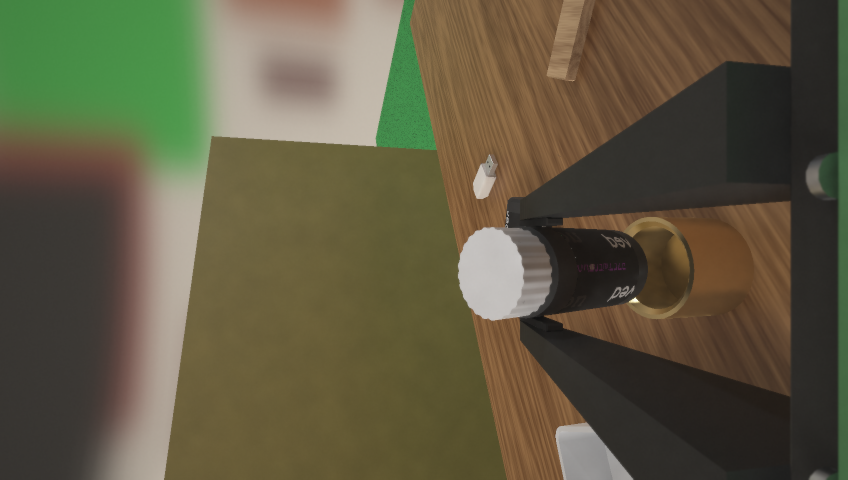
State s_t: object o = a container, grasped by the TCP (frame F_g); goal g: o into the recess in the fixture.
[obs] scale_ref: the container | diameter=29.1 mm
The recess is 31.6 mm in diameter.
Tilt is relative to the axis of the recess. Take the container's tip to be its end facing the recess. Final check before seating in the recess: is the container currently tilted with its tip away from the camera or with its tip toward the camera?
It is tilted with its tip 19.5° away from the camera.
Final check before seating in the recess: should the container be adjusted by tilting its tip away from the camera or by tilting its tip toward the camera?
It should be adjusted by tilting its tip 19.5° toward the camera.
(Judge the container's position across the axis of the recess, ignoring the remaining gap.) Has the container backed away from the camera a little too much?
Yes
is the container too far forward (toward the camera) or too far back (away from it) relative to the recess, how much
too far back, 6.4 mm
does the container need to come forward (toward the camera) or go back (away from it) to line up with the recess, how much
forward, 6.4 mm
